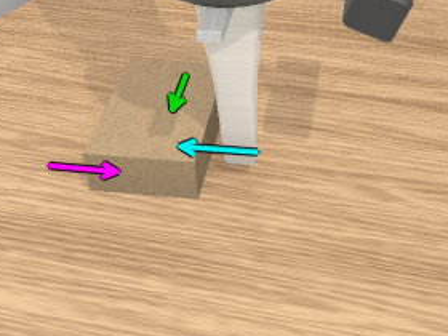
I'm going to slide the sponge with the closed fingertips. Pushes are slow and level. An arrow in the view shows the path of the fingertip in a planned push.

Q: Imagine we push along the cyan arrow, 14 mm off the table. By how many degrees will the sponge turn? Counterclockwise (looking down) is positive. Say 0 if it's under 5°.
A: -16
